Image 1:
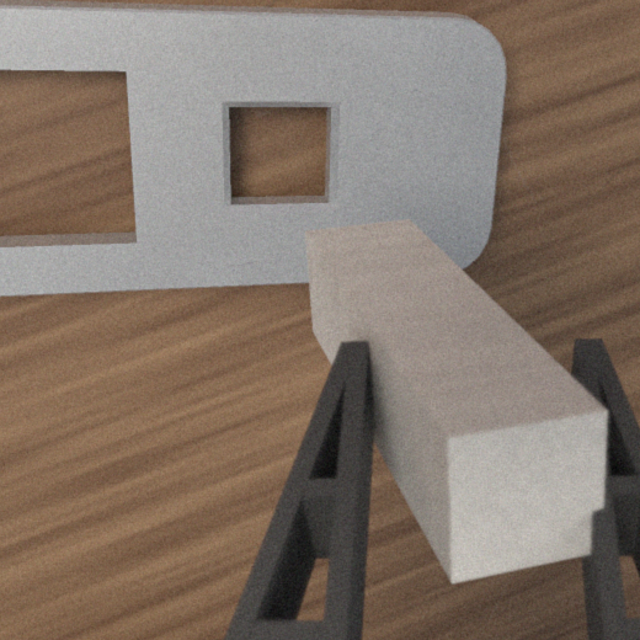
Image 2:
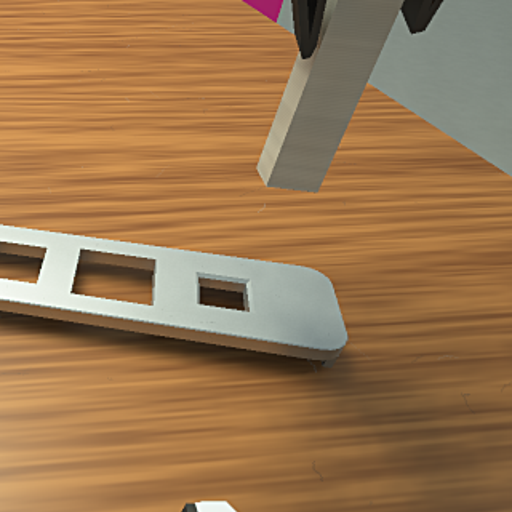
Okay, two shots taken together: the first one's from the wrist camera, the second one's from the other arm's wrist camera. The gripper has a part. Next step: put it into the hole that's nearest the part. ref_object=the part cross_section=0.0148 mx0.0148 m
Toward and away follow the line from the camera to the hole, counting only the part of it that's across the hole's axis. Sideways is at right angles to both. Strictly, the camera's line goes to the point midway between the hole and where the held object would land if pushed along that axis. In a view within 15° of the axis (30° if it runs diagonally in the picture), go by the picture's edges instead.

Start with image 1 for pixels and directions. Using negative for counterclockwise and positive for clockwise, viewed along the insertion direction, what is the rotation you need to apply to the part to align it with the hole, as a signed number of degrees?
+4°

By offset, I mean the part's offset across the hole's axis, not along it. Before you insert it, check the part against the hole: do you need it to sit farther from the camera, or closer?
Closer

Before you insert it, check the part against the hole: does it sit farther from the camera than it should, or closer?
Farther

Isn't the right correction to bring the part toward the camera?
Yes

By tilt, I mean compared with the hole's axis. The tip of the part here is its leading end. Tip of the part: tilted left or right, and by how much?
Left by 4°

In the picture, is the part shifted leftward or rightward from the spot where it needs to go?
It's shifted rightward.

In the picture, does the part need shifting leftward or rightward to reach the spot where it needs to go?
It needs shifting leftward.

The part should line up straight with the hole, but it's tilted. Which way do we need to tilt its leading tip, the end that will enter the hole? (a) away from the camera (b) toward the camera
b

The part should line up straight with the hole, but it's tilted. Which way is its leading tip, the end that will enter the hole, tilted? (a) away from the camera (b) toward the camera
a
